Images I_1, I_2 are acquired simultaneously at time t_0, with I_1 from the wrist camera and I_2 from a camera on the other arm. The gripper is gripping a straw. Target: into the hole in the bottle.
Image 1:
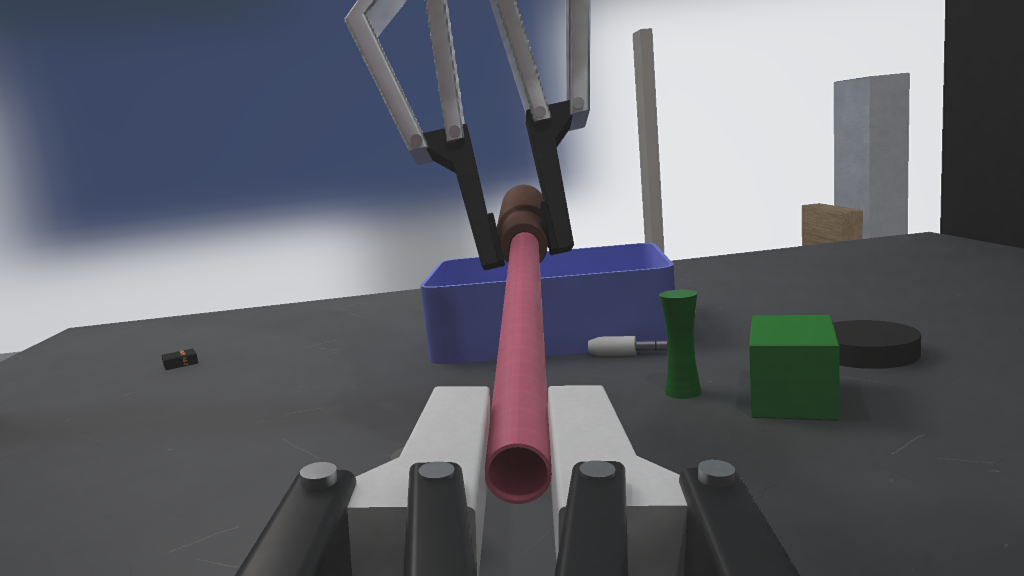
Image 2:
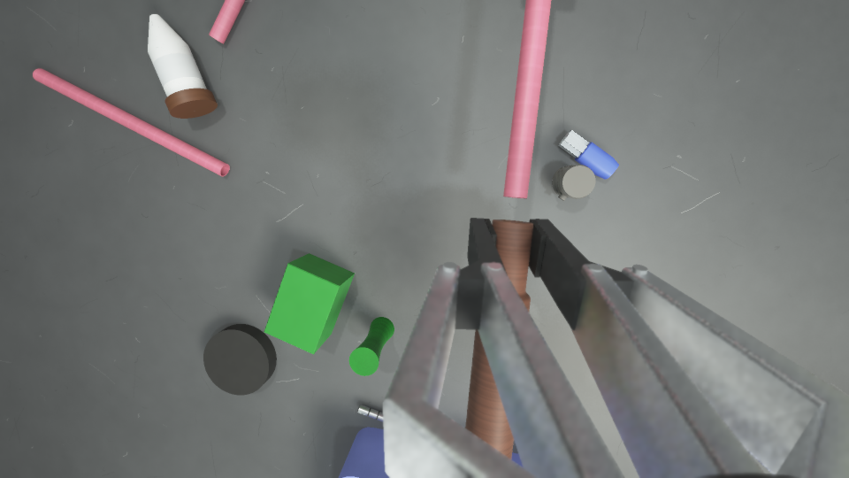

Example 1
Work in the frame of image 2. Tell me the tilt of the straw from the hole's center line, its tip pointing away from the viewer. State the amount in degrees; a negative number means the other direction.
-2

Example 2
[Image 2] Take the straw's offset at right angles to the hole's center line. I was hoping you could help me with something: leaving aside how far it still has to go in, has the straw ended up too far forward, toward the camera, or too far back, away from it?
forward
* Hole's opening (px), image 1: (523, 246)
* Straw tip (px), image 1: (524, 246)
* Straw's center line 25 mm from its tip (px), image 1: (524, 261)
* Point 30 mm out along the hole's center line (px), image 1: (524, 262)
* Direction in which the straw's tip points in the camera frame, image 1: [0.02, -0.27, 0.96]
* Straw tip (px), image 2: (515, 197)
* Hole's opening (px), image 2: (512, 221)
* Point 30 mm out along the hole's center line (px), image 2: (520, 154)
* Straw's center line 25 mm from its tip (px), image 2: (521, 140)
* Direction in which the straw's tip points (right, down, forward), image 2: [-0.09, 0.99, 0.10]
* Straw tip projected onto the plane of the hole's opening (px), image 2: (512, 221)
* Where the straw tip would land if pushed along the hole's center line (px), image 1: (524, 240)

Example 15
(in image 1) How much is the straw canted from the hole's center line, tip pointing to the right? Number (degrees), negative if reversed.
0

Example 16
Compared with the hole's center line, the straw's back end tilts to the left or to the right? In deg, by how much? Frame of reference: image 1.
0°
